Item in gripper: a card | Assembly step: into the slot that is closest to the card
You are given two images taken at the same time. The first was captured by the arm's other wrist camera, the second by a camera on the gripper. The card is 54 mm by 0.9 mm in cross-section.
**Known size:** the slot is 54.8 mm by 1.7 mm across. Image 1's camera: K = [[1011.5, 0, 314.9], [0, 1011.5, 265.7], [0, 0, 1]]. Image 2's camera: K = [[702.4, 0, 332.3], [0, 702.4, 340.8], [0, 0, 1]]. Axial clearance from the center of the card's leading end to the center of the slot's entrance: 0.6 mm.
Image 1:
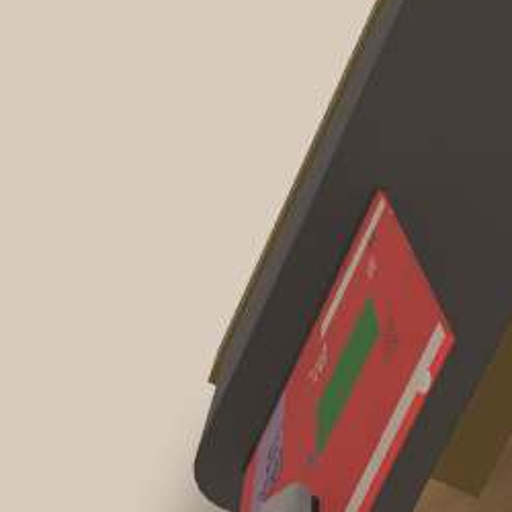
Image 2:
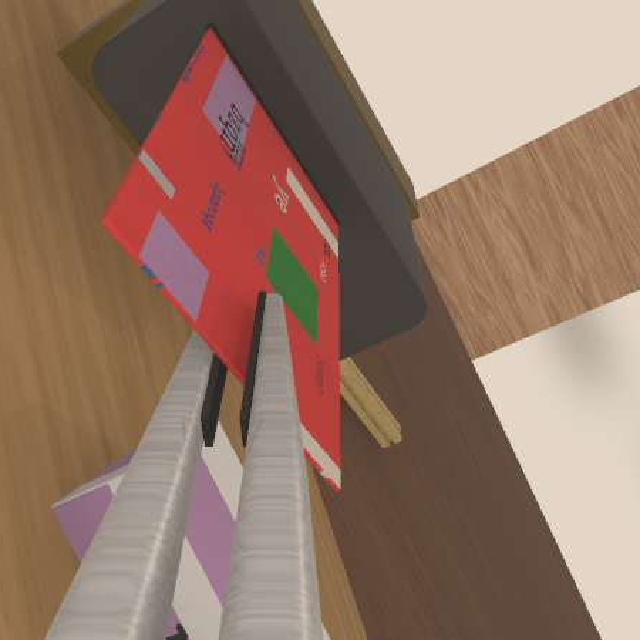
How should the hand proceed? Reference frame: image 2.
It's lined up and straight, so push it straight in.
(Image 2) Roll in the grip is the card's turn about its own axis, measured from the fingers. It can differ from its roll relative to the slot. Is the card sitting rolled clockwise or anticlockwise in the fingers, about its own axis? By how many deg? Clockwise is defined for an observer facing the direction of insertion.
anticlockwise, 30.2°
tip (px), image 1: [312, 335]
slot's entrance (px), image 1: [311, 334]
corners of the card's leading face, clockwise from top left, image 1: [374, 196], [379, 199], [254, 465], [249, 463]
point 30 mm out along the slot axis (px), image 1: [310, 393]
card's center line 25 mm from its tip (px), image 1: [312, 383]
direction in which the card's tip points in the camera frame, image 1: [0.00, -0.21, 0.98]
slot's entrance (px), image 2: [278, 134]
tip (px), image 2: [278, 136]
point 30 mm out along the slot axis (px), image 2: [269, 190]
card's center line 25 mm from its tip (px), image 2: [270, 182]
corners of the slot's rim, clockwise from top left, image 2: [207, 30], [213, 25], [339, 221], [333, 224]
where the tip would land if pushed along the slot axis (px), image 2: [278, 135]
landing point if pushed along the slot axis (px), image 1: [312, 334]
